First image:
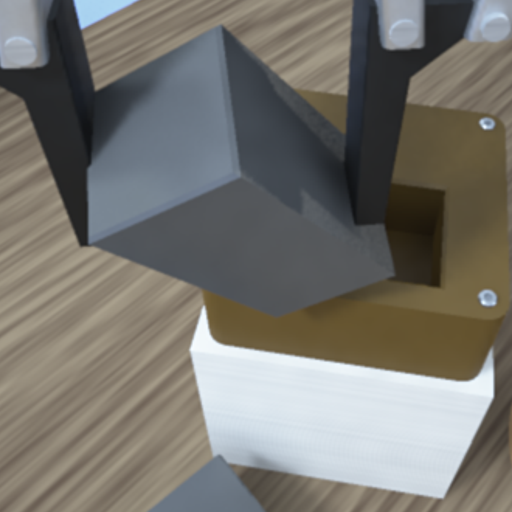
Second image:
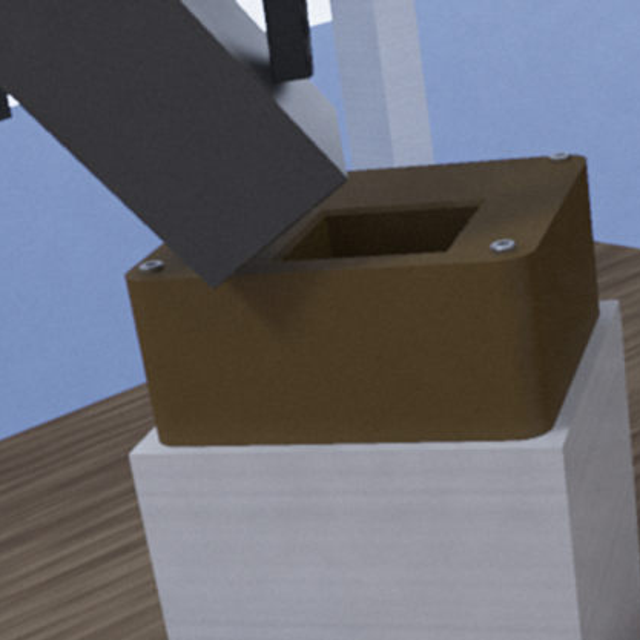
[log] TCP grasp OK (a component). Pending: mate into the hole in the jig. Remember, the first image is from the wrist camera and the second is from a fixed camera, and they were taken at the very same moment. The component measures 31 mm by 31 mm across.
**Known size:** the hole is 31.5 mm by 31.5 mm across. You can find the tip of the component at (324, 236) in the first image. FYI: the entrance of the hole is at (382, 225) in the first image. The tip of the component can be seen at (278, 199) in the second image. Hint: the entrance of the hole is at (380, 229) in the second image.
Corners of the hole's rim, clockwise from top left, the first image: (331, 172), (445, 187), (440, 285), (313, 266)
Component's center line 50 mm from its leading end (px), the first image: (193, 155)
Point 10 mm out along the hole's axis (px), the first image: (386, 201)
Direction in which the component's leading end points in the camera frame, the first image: [0.47, 0.37, 0.80]
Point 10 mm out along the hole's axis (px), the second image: (373, 177)
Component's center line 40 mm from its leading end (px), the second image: (119, 36)
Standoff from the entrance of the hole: 10.8 mm
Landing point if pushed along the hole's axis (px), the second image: (288, 256)
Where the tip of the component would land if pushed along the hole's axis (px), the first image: (322, 262)
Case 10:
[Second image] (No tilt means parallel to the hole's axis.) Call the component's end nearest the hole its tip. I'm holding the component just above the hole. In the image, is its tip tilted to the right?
Yes
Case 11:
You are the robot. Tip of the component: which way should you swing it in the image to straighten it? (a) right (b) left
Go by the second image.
b
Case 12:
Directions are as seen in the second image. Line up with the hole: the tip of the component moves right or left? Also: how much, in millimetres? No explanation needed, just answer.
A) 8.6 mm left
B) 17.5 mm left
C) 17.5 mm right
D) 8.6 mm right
C
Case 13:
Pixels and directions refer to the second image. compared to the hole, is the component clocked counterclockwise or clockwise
counterclockwise
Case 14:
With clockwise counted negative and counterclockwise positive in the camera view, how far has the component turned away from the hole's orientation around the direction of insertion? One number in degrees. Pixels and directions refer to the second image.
+16°
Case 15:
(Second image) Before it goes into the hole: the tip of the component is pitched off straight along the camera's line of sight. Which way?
Away from the lens
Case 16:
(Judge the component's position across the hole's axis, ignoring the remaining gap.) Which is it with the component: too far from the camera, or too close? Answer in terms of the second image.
Too close to the camera, 8.8 mm.
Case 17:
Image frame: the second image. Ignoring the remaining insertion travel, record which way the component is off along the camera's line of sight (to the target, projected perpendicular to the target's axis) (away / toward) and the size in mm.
Toward, 8.8 mm
